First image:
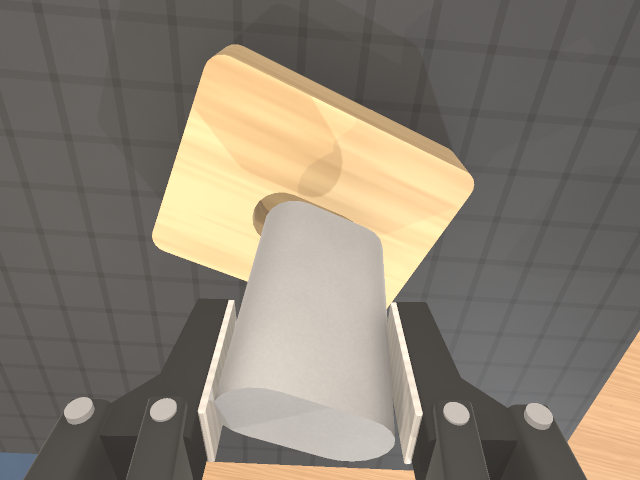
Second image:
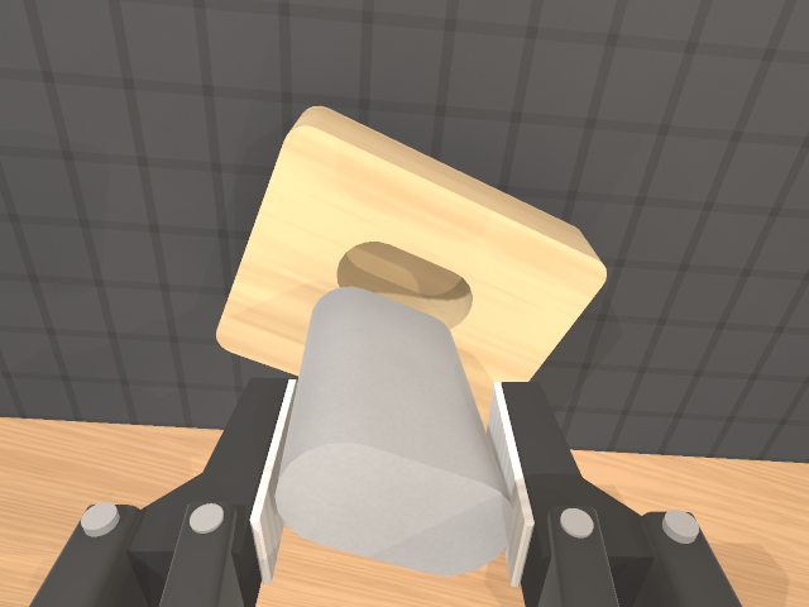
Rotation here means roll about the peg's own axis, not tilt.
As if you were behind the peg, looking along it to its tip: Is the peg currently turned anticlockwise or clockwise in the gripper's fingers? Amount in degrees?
clockwise, 23.7 degrees
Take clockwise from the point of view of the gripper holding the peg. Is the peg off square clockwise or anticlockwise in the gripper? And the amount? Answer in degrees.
clockwise, 23.7 degrees
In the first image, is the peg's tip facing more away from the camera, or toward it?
away
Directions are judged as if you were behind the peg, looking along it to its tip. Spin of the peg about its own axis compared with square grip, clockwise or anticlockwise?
clockwise
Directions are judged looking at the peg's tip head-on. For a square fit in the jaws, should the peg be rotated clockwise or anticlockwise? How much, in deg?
clockwise, 23.7 degrees
